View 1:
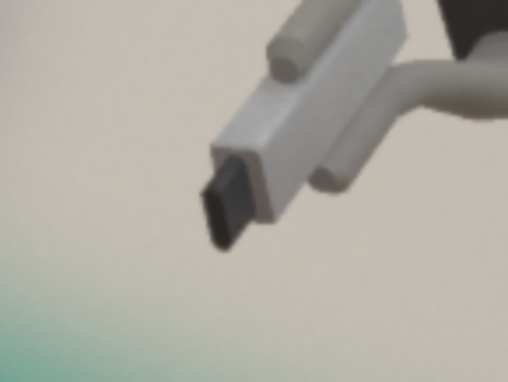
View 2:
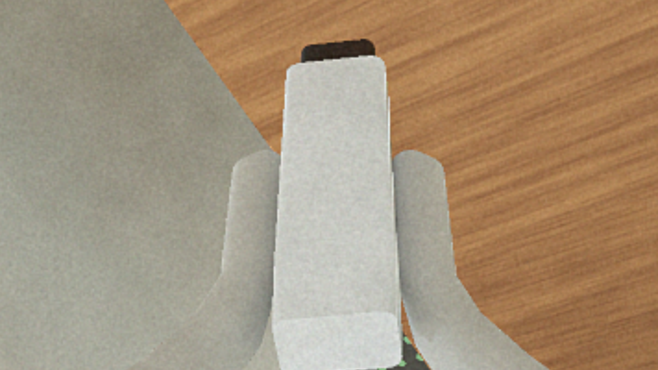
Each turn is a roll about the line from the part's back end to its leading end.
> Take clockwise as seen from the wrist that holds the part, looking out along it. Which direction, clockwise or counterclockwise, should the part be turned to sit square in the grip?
Clockwise

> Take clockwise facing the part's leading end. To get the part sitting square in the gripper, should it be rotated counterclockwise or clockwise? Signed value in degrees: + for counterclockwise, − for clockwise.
7

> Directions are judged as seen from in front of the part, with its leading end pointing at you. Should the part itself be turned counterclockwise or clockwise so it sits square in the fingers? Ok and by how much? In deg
Counterclockwise, 7°

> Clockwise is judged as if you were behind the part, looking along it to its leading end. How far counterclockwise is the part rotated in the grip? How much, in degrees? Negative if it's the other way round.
7
